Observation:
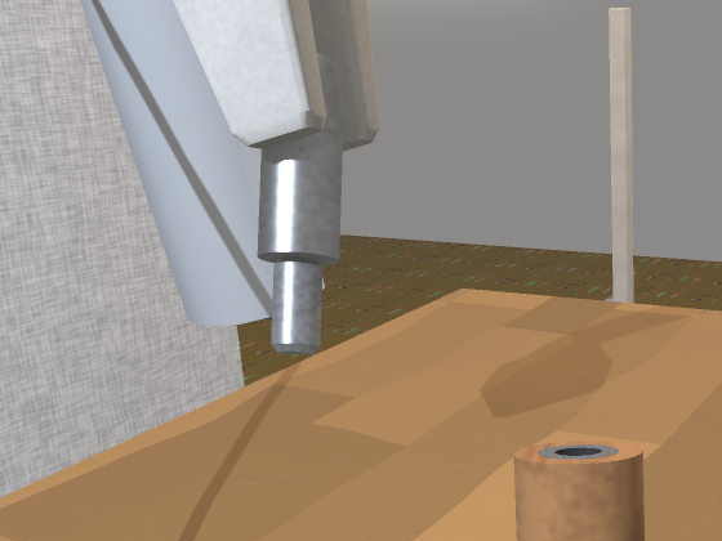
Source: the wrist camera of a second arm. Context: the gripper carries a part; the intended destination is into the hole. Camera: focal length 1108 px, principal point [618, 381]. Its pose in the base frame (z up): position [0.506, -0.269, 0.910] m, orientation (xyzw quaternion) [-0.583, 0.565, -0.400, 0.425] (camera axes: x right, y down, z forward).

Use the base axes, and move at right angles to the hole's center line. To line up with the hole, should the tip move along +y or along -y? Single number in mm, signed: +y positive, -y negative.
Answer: -32.1
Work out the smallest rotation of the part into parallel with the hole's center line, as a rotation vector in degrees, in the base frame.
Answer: [-1, -11, 1]
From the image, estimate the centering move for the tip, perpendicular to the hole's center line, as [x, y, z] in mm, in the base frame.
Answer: [5.7, -32.1, -0.6]
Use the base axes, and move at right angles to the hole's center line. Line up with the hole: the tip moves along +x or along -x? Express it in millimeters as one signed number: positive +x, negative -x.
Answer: 5.7
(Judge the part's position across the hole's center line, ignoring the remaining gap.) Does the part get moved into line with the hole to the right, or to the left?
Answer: right
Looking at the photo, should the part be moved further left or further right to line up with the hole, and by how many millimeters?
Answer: Further right, 32.6 mm
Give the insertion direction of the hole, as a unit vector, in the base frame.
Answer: [-0.21, -0.02, -0.98]
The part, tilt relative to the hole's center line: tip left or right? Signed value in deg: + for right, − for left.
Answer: -4
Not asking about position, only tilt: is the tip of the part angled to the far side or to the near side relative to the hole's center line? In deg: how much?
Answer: Near side, 10 degrees
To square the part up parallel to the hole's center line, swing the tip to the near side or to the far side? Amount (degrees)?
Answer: Far side, 10 degrees
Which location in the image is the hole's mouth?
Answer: [578, 451]
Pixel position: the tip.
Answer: [295, 352]
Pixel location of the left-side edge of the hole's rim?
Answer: [554, 453]
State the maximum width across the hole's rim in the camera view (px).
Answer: 47 px
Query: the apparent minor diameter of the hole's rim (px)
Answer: 8 px
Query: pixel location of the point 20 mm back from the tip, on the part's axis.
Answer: [301, 183]
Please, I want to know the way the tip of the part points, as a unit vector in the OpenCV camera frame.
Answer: [-0.01, 1.00, -0.08]
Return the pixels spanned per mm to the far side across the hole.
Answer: 1.8
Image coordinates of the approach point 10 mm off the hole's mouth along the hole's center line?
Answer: [576, 370]
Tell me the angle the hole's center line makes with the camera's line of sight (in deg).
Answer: 80 degrees
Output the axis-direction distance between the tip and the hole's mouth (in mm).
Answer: 13.2 mm
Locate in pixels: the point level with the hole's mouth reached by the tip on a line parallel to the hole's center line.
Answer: [301, 464]
